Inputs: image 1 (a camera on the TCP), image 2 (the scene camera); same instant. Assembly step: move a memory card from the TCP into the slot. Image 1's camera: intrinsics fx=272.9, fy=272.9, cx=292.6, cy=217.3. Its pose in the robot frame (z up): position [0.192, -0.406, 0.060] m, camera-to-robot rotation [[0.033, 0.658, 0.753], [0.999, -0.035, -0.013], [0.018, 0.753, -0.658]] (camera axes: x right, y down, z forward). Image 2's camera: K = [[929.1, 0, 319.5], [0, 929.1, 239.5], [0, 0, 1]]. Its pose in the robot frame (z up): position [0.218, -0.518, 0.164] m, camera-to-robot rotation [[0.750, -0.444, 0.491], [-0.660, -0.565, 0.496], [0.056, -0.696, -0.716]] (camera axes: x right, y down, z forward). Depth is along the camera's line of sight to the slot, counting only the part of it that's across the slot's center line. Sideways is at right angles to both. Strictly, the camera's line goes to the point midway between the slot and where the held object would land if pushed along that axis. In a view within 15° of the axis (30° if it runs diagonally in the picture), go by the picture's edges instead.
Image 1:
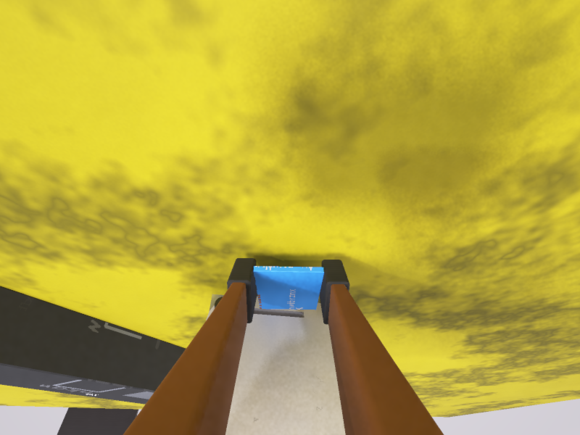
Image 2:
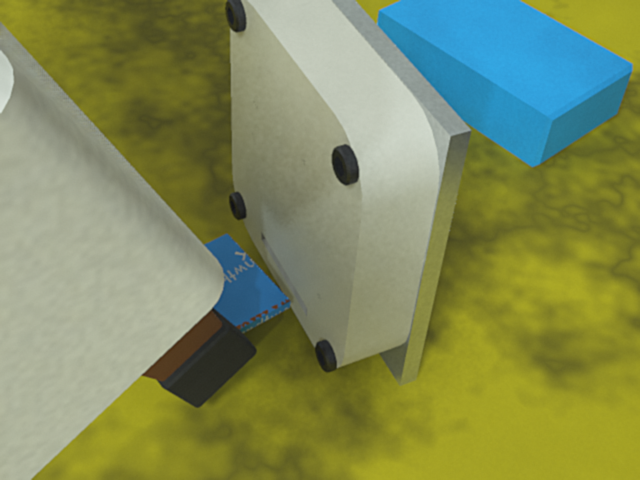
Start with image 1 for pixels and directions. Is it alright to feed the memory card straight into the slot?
Not yet. Swing the memory card's rear end 11 deg right and 6 deg away from the camera, pivoting on its leading end. Move the memory card 3 mm left and 3 mm towards the camera. Then slide it straight in.

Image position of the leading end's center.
[288, 307]

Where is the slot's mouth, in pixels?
[276, 312]

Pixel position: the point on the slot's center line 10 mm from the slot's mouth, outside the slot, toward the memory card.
[281, 303]

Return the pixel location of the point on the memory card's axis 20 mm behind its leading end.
[288, 285]

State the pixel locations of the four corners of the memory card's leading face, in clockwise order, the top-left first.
[260, 304], [315, 305], [316, 309], [259, 309]

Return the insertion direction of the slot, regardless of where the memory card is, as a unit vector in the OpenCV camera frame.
[-0.24, 0.64, 0.73]

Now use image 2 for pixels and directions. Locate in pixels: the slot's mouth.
[283, 272]

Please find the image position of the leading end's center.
[258, 269]

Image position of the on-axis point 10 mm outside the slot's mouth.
[241, 286]

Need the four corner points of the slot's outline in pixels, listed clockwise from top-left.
[261, 232], [307, 308], [306, 316], [261, 239]

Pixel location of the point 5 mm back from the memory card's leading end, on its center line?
[239, 278]

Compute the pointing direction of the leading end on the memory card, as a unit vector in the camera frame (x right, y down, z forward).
[0.78, -0.41, 0.47]

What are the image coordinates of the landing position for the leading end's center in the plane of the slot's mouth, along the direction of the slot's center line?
[276, 263]

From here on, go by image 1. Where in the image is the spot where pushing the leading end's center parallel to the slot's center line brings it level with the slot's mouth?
[285, 311]
